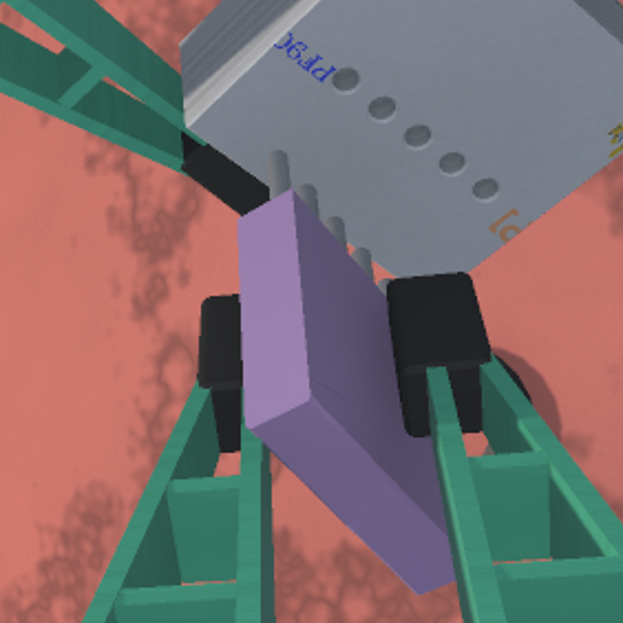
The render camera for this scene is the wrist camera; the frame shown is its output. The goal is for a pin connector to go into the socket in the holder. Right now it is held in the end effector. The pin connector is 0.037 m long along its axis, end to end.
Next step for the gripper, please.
Swing the pin connector's tail end 3 degrees to the right, pivoting on its tip. Roll it 12 degrees anticlockwise, as seen from its tail end. Move the pin connector 10 mm to the right and 6 mm toward the viewer. Then guide it straight in.
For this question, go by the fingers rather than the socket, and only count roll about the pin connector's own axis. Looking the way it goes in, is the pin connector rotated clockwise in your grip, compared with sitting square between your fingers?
No
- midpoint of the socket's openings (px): (418, 137)
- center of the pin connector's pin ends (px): (334, 224)
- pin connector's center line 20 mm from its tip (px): (350, 360)
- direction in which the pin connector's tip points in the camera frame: [0.04, -0.65, 0.76]
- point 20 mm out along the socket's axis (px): (455, 266)
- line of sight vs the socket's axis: 36 degrees
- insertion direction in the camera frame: [0.00, -0.64, 0.77]
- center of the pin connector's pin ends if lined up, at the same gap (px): (422, 151)
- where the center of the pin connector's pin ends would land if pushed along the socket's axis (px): (331, 209)
